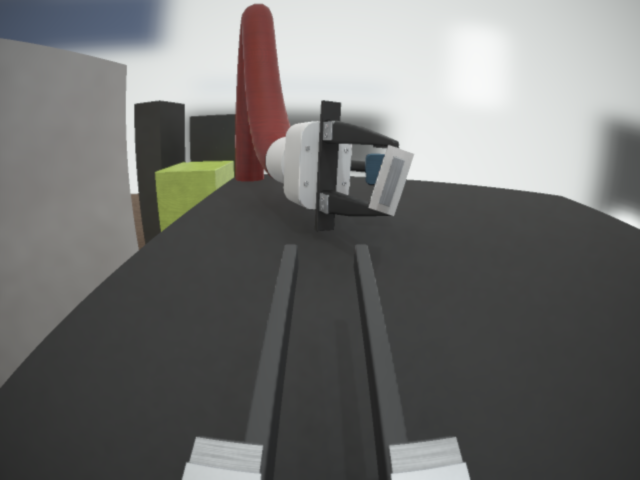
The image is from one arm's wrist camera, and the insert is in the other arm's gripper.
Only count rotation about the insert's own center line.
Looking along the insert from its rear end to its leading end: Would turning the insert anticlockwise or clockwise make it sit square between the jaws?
clockwise

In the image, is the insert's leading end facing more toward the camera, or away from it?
toward

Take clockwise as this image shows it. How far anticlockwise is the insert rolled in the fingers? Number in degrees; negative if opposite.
-13.0

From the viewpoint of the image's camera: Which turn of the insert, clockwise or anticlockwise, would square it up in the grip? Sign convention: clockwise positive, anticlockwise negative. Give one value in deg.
-13.0
